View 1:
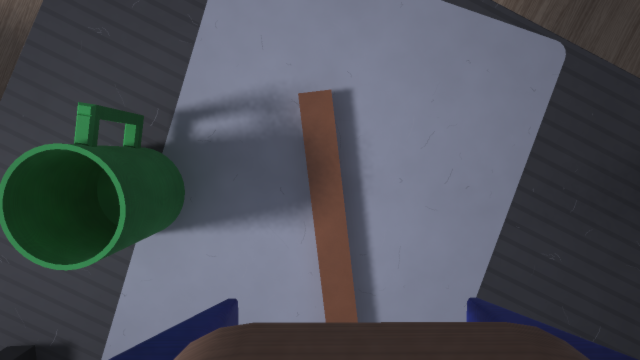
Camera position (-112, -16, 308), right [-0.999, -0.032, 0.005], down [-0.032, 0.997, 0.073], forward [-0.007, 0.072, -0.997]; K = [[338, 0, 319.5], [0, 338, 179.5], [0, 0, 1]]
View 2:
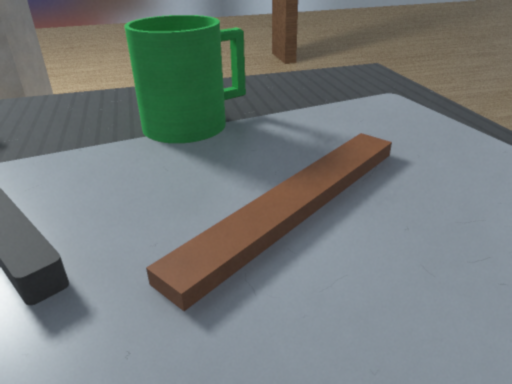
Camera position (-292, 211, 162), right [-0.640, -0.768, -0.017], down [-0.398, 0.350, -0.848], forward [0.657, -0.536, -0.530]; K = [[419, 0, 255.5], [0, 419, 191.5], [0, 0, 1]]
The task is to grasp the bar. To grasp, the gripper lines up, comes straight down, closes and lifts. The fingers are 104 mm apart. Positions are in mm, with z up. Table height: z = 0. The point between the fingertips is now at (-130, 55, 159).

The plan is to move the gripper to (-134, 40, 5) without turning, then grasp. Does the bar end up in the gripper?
Yes.
